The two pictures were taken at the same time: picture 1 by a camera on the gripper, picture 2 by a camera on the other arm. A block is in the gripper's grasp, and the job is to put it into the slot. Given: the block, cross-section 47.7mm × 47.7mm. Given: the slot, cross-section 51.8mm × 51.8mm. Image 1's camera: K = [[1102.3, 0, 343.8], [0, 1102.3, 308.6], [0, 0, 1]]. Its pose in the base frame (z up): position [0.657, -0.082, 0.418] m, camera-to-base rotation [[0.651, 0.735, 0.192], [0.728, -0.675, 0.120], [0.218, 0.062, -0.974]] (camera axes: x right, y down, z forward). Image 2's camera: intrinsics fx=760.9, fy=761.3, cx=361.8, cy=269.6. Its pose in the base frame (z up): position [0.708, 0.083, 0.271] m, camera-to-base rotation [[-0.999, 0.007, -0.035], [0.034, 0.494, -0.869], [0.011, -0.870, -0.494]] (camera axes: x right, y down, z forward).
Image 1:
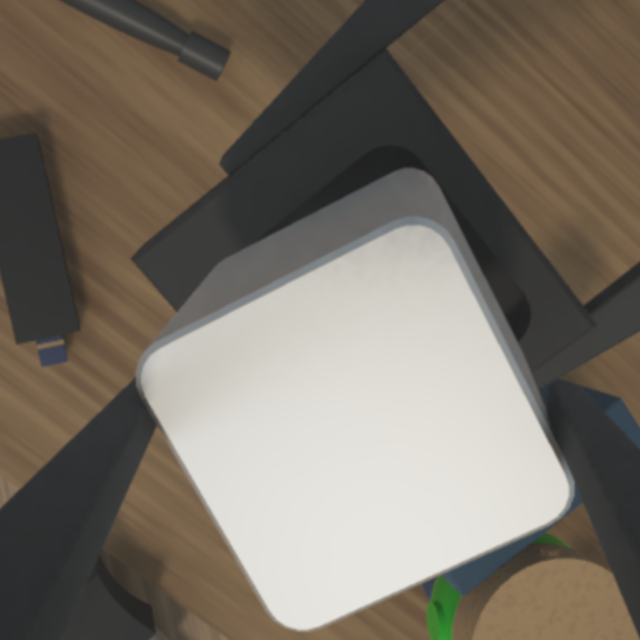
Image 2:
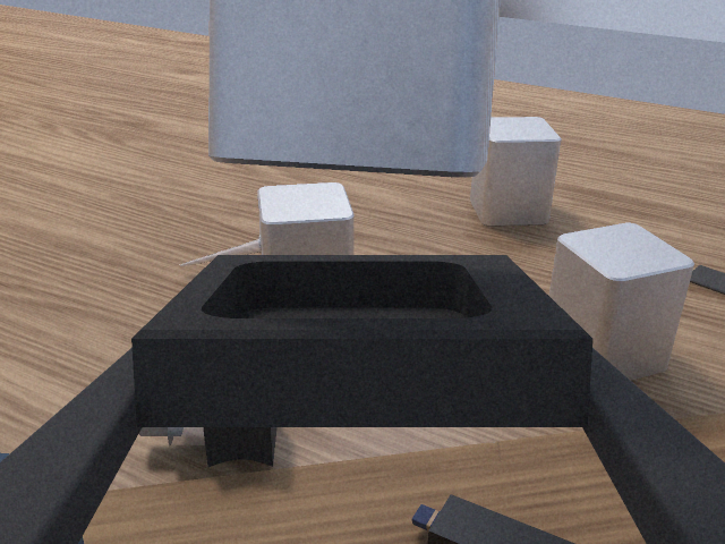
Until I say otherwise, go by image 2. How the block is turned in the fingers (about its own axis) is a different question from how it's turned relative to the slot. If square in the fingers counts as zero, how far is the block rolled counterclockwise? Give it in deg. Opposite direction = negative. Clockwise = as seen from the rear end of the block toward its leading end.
28.3

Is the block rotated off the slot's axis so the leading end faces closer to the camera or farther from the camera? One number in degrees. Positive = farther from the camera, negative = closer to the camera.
0.2

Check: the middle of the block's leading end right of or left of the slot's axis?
Right

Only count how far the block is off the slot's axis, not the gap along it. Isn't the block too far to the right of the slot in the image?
Yes

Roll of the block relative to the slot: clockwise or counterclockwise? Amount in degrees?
Clockwise, 10.9 deg

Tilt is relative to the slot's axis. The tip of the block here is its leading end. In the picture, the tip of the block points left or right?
left
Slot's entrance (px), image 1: (374, 302)
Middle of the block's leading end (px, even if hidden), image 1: (367, 326)
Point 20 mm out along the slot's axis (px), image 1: (375, 329)
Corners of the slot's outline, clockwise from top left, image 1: (202, 282), (396, 128), (546, 321), (354, 461)
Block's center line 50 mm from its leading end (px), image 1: (358, 410)
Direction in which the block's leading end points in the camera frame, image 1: [0.05, -0.23, 0.97]
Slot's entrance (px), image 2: (348, 285)
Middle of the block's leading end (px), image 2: (361, 162)
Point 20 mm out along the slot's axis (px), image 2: (348, 185)
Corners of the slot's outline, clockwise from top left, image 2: (240, 261), (460, 261), (499, 318), (192, 318)
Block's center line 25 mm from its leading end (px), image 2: (367, 29)
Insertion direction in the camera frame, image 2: [0.00, 0.98, 0.20]
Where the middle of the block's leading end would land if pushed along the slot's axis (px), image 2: (361, 285)
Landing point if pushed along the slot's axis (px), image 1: (367, 293)

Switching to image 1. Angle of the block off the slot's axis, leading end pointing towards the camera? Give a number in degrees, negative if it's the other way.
-2.3
